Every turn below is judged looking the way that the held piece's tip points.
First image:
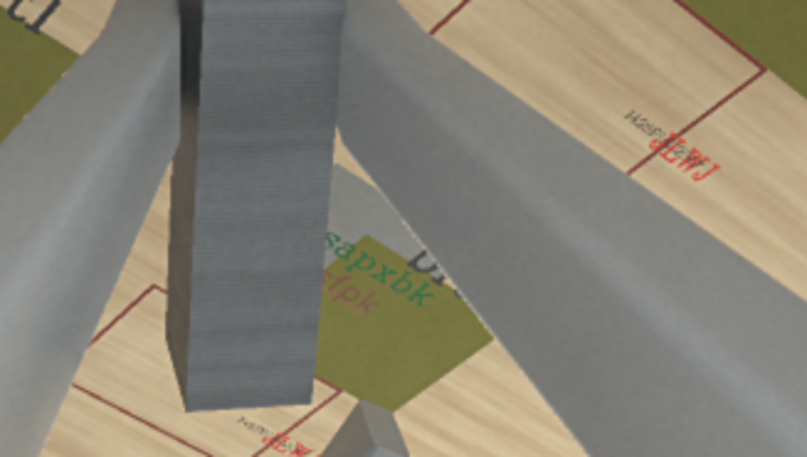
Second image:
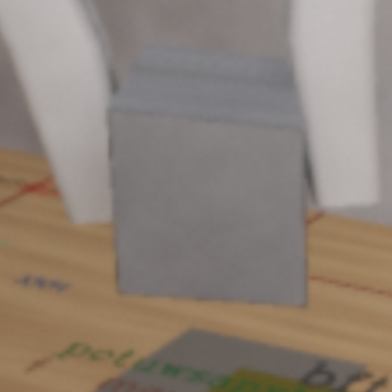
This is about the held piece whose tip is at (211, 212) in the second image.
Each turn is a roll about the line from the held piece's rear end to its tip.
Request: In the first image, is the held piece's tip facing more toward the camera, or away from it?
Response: away
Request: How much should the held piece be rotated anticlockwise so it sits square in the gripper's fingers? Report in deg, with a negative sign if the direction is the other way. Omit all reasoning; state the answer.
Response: -9
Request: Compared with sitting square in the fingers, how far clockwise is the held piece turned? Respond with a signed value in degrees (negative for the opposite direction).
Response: -9
